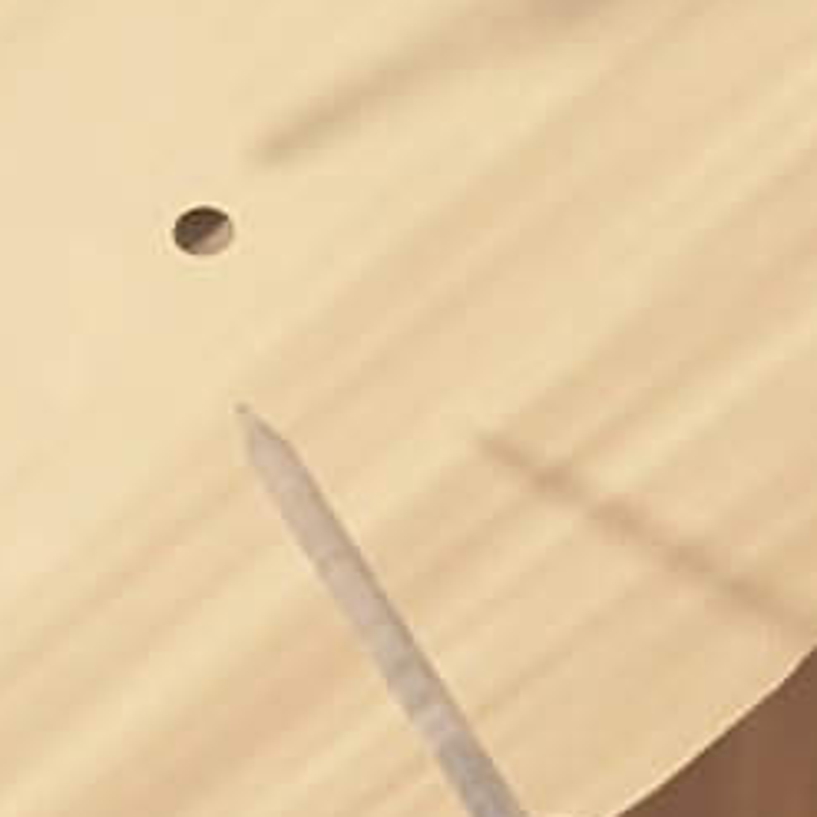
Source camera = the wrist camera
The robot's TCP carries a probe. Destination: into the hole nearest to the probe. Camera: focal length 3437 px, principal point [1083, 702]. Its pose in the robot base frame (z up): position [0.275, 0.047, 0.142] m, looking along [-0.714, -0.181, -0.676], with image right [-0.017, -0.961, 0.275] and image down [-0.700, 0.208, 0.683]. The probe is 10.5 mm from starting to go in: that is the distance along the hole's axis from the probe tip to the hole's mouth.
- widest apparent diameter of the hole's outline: 62 px
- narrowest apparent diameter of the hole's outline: 49 px
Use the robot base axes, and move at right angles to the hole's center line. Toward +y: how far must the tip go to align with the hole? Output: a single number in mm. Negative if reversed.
0
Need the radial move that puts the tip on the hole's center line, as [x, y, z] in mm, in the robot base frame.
[2.6, 0.1, 0.0]
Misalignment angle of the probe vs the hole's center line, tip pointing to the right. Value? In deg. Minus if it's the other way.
-18.4
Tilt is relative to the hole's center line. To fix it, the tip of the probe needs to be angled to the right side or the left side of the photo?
It needs to be angled to the right side.
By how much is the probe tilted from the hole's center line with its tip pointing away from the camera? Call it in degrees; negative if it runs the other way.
-15.6
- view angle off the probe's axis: 56.7°
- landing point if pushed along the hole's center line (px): [216, 273]
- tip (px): [239, 405]
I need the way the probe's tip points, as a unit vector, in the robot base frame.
[0.27, 0.30, -0.91]
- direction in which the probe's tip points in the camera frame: [-0.55, -0.75, 0.37]
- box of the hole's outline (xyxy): [172, 207, 234, 256]
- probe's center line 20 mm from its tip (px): [438, 721]
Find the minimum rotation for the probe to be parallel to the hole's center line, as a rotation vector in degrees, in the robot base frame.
[-18, 16, 0]
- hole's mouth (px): [203, 232]
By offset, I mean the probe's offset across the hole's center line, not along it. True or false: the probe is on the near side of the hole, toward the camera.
False
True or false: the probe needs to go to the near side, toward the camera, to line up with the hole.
True
